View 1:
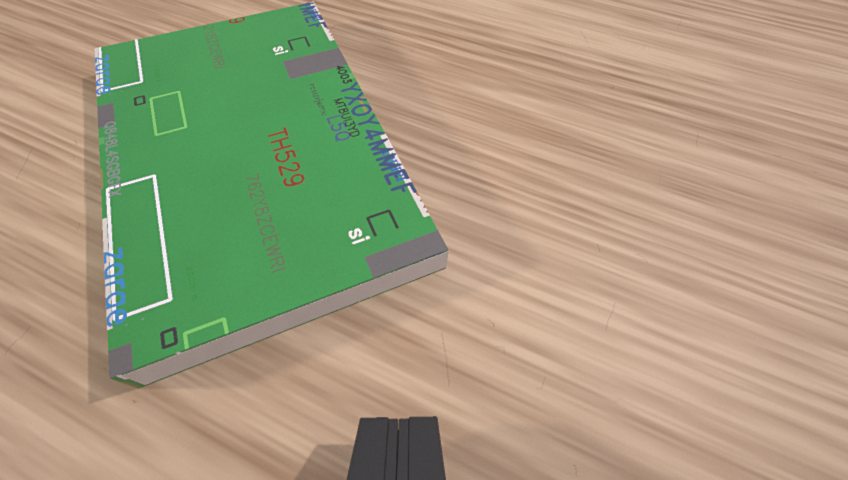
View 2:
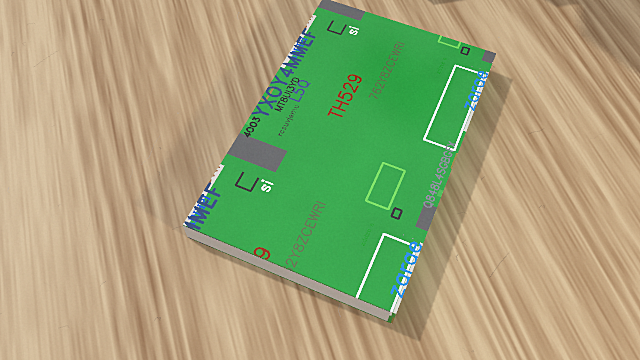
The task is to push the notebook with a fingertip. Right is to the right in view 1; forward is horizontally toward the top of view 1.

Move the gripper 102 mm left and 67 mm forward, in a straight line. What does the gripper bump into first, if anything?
The notebook
